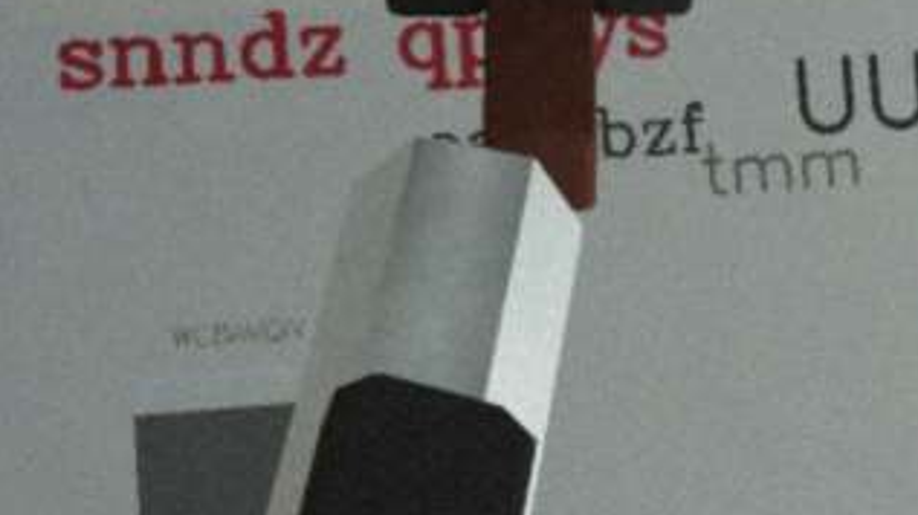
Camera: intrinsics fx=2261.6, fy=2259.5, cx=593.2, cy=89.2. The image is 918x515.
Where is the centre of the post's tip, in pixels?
(540, 180)
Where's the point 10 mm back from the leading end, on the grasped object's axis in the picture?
(434, 355)
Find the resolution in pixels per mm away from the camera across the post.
12.1
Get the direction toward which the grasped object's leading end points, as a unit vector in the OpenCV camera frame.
[0.15, -0.78, 0.60]
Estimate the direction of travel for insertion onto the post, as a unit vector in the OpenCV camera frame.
[-0.02, -0.72, 0.70]
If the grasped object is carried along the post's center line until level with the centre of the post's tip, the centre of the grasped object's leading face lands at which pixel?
(469, 182)
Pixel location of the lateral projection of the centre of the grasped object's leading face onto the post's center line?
(540, 198)
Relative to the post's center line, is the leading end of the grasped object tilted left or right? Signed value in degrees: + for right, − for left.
9
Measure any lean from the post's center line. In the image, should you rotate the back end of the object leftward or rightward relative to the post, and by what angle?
Rightward, 9°
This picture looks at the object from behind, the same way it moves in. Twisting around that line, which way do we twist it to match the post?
Counterclockwise.
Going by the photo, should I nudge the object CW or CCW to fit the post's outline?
Nudge it 6° CCW.
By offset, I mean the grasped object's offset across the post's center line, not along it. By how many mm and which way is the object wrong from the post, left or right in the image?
3.9 mm left
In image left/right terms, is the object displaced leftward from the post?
Yes
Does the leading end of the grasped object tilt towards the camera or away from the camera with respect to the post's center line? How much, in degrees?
towards, 7°
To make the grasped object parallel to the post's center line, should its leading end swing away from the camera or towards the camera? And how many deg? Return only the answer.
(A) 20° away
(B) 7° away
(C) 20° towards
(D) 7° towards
B
